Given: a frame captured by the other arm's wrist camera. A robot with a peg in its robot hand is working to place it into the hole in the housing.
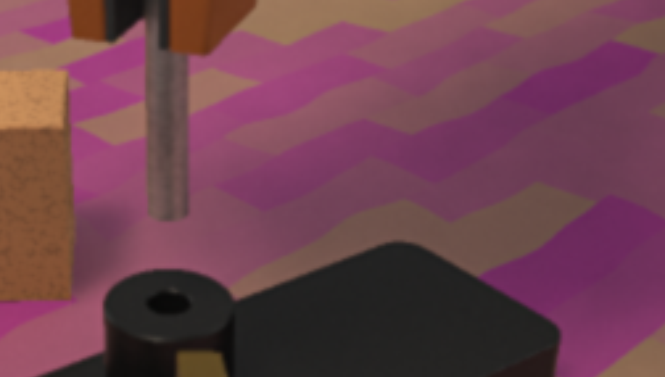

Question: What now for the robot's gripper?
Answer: It's lined up and straight, so guide it straight in.
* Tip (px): [168, 211]
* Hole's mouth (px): [168, 301]
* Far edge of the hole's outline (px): [168, 289]
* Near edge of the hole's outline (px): [168, 314]
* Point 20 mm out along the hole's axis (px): [168, 192]
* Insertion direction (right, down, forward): [0.05, 0.90, 0.44]
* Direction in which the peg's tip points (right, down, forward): [0.05, 0.90, 0.44]
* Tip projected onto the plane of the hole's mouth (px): [168, 301]
